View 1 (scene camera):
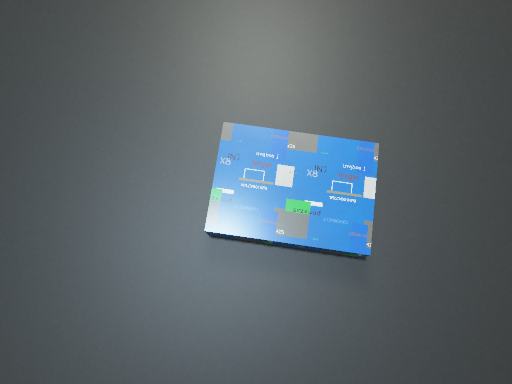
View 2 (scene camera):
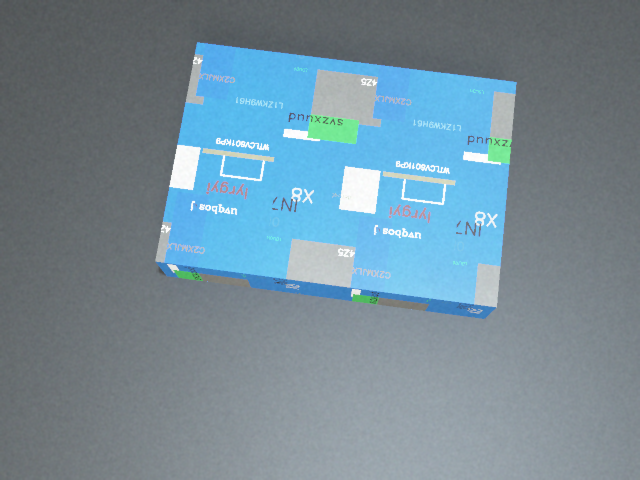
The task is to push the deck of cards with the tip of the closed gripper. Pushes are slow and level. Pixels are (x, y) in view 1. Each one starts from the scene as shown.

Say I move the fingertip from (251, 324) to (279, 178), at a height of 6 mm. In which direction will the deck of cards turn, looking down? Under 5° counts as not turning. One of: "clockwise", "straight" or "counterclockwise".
clockwise

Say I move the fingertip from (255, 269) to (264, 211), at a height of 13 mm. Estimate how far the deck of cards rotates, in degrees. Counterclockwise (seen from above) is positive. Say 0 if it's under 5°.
-12

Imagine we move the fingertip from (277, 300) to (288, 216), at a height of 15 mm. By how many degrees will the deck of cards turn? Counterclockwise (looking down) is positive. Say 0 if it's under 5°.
0
